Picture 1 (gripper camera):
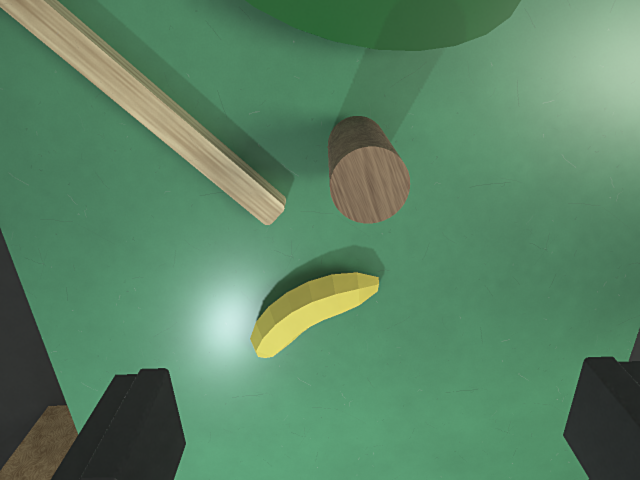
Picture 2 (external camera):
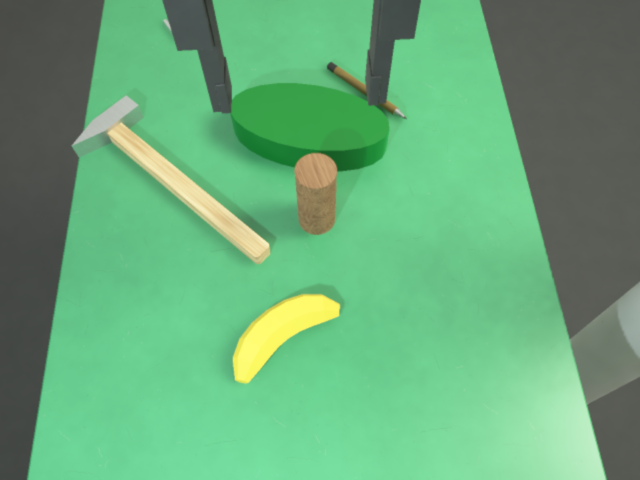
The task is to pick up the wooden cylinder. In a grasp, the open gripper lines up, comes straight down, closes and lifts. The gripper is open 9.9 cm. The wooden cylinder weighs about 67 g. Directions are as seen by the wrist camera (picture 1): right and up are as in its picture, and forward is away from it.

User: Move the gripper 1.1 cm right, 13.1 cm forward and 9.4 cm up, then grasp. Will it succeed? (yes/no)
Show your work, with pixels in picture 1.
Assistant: Open fingertips: (274, 147) and (453, 141)
Their height above the table: 5.6 cm
Way in: clear.
The fingers overlap it by 3.6 cm from their tips.
Width at the pads: 3.9 cm
Once gripped, the pads press on it about 5° from head-on.
Weight: about 67 g
Center of mass: (362, 162), 1.2 cm horizontally from the middle of where it's gripped
The pads can hold that.
Answer: yes
